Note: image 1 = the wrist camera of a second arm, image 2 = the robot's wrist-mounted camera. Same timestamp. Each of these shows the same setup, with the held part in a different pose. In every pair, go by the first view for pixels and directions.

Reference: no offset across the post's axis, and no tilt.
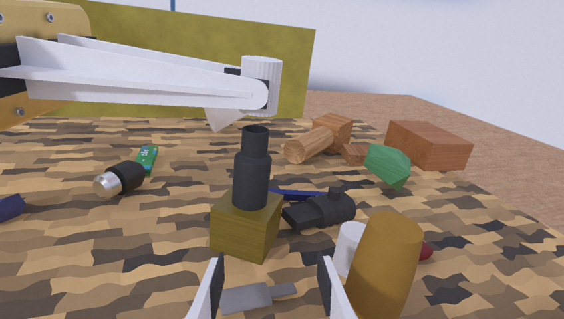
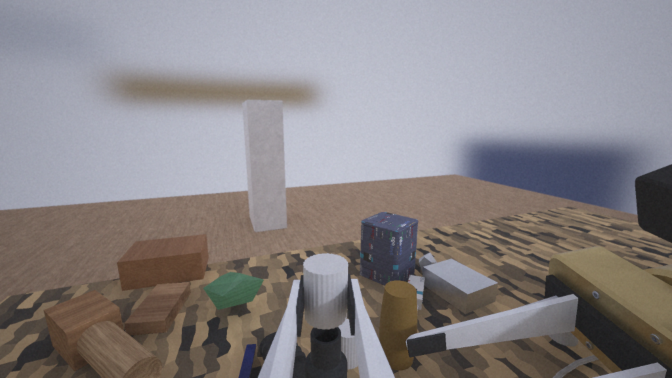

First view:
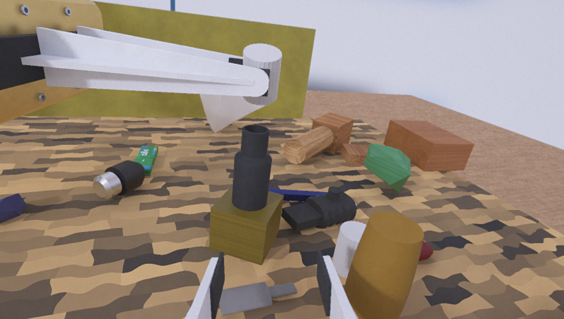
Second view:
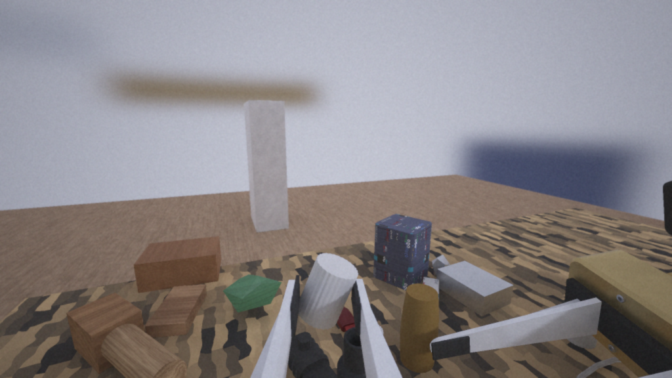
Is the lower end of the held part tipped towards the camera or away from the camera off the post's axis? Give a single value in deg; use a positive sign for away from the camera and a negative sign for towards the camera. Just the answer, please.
21
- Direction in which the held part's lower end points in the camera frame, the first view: [-0.11, 0.69, 0.71]
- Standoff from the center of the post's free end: 14.7 mm

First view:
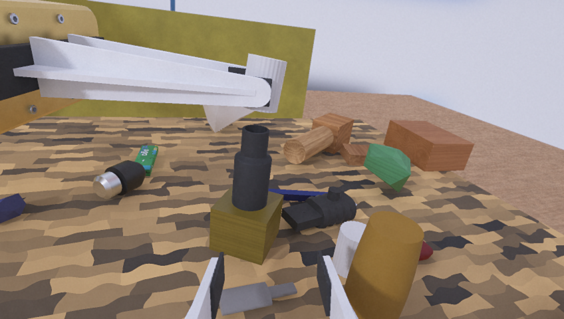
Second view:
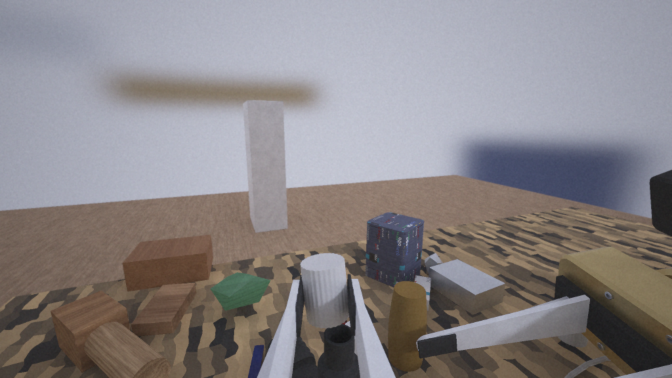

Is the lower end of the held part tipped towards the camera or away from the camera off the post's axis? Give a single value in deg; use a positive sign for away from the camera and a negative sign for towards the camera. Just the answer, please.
-5
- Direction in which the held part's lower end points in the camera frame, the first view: [-0.20, 0.93, 0.31]
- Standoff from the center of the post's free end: 10.9 mm
